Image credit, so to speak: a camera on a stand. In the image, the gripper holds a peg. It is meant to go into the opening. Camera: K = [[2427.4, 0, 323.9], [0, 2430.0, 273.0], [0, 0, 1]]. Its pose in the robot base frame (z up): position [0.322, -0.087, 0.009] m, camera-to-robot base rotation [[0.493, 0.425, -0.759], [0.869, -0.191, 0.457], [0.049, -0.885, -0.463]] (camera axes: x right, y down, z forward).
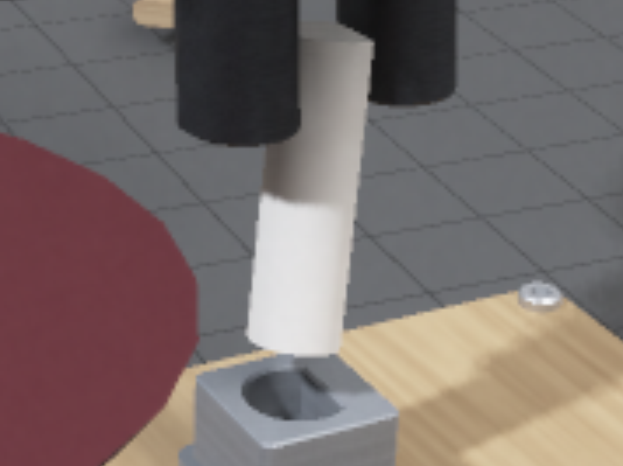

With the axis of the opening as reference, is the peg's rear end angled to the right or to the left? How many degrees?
right, 3°

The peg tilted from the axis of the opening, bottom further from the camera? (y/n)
no

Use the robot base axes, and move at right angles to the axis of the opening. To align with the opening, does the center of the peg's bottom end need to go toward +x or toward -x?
+x

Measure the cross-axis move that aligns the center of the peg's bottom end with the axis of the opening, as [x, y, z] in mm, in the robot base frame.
[1.5, -0.6, 0.0]

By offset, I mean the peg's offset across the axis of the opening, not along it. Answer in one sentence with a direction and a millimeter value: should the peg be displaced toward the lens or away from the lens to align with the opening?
It should be displaced 1.6 mm toward the lens.

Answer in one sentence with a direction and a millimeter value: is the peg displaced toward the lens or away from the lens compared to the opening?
It is displaced 1.6 mm away from the lens.

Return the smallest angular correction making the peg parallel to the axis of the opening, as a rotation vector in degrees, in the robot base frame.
[8, 8, 0]

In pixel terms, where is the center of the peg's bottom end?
(297, 339)

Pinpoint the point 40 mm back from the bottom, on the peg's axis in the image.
(328, 43)

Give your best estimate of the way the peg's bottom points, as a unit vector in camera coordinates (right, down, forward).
[-0.10, 0.95, 0.28]

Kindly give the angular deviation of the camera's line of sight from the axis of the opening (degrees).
60°

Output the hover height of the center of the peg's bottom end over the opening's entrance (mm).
7.3 mm

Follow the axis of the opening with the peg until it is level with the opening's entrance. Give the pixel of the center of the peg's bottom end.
(295, 386)
